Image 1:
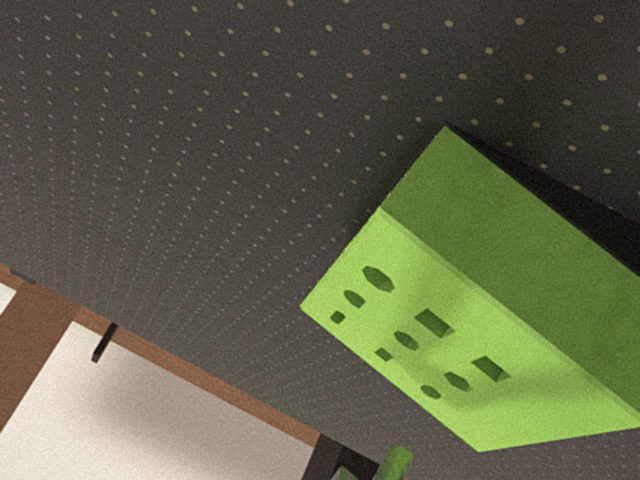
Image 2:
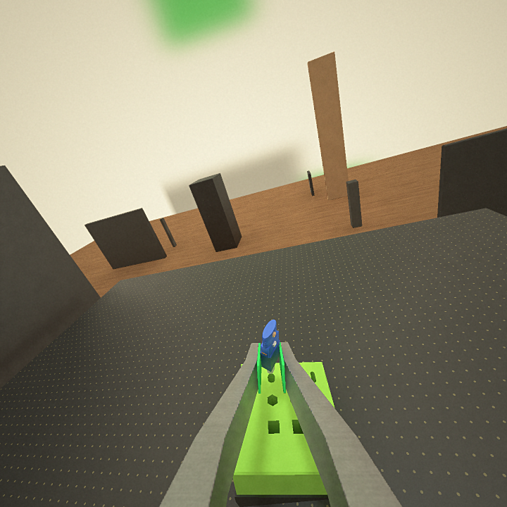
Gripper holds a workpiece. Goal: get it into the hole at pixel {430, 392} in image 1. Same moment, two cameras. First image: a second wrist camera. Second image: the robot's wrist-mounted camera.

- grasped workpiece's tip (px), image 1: (401,452)
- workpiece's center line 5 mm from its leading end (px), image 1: (393,468)
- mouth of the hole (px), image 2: (271,377)
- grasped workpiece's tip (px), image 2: (270,369)
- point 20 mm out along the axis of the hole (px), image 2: (270,360)
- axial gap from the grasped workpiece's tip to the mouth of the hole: 20.7 mm
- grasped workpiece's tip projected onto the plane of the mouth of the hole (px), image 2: (271,387)
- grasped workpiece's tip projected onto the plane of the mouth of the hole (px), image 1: (442,387)
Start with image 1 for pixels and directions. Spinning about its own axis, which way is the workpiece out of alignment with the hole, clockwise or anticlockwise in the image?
It's out clockwise.
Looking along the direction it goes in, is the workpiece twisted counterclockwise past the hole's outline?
No.
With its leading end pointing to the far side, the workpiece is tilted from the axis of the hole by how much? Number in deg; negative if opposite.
+14
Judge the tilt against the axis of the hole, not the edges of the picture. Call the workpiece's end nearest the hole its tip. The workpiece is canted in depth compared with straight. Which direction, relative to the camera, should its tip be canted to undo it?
Toward the camera
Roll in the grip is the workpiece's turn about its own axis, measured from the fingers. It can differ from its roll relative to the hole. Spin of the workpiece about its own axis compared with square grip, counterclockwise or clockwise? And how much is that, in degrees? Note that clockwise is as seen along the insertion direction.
30° clockwise
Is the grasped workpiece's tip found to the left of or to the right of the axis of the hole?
right
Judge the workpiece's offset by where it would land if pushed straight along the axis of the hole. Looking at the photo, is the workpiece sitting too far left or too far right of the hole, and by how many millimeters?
Too far right, 1.9 mm
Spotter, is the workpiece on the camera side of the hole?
Yes
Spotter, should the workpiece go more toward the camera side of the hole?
No
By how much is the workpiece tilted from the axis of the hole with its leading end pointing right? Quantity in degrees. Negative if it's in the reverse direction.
-3
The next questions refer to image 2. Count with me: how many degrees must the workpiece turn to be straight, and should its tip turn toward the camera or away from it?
15 degrees, toward the camera.
